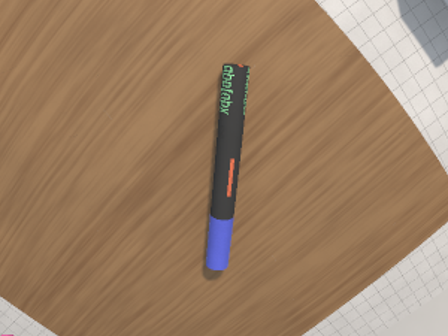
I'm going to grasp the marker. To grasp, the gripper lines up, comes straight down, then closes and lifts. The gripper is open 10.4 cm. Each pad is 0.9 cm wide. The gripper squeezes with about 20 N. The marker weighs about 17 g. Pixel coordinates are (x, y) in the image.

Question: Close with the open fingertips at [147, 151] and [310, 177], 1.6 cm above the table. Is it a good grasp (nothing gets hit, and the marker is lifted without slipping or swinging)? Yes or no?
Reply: No
